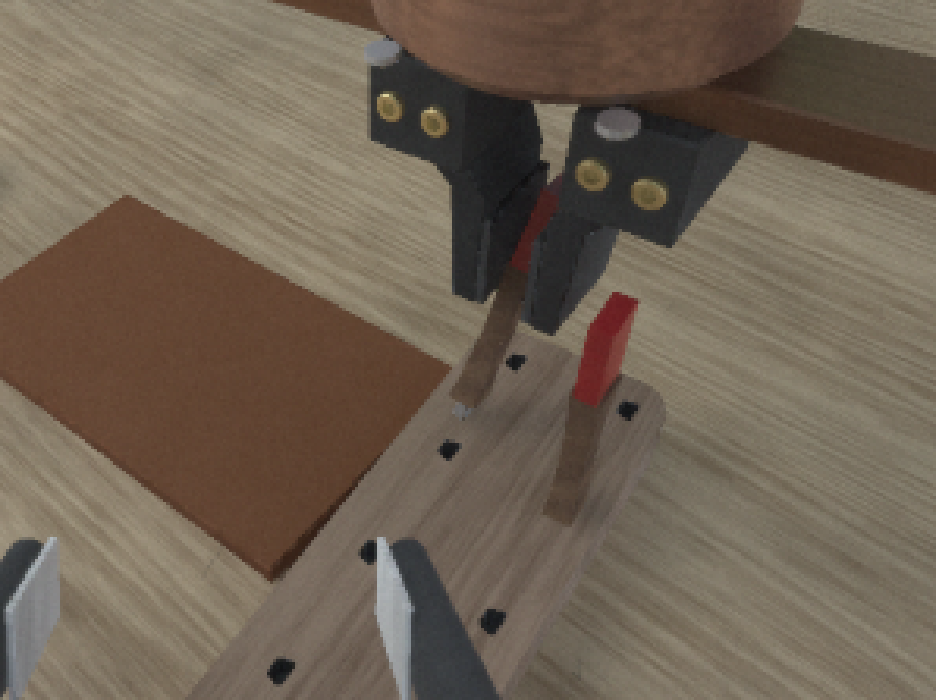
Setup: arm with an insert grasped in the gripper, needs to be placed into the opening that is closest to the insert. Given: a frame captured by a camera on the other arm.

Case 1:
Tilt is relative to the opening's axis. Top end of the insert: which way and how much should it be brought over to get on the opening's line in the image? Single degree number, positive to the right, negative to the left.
-13.2°
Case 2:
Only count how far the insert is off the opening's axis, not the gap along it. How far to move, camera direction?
9.4 mm toward the camera.
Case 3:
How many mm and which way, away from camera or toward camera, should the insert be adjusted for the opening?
9.4 mm toward the camera.
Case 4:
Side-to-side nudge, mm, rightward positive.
-1.9 mm
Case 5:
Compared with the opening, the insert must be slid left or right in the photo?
Left
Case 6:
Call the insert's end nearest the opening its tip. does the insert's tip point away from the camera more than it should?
no
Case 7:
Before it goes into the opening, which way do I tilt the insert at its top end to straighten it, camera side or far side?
Camera side
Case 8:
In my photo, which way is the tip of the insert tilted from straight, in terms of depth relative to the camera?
Toward the camera
